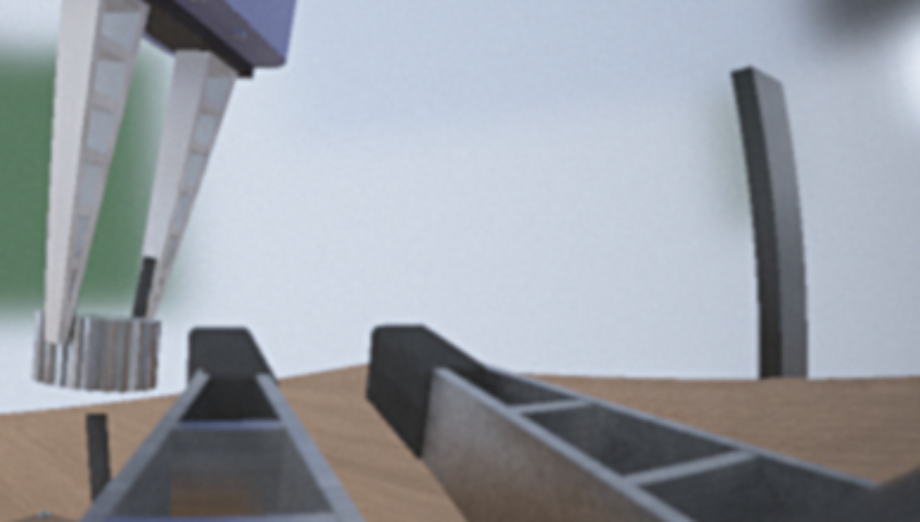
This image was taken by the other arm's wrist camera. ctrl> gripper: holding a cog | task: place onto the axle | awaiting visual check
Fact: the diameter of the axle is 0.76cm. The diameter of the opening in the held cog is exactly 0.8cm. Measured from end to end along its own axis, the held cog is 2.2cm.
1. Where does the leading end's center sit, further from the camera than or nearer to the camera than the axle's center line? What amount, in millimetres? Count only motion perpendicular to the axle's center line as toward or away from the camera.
Hard to tell from this view: somewhere between 6.0 mm nearer and 13.0 mm further. A closer look or another angle would help.

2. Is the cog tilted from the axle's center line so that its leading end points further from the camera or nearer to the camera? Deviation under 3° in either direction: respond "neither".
neither

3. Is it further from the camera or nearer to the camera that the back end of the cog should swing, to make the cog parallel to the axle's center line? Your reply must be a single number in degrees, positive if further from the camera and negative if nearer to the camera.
0

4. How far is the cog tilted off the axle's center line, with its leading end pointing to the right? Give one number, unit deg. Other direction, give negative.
-7

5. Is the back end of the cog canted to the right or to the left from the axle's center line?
right

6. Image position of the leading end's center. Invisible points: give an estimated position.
(93, 383)

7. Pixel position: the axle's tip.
(96, 414)

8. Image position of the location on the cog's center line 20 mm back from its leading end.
(98, 323)

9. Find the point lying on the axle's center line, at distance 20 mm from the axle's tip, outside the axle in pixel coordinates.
(92, 355)

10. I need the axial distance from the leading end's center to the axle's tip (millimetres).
10.8 mm

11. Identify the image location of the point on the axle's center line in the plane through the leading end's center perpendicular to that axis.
(94, 383)

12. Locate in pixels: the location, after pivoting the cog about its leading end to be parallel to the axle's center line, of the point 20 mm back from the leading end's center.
(90, 323)

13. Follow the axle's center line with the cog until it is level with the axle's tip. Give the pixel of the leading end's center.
(95, 414)
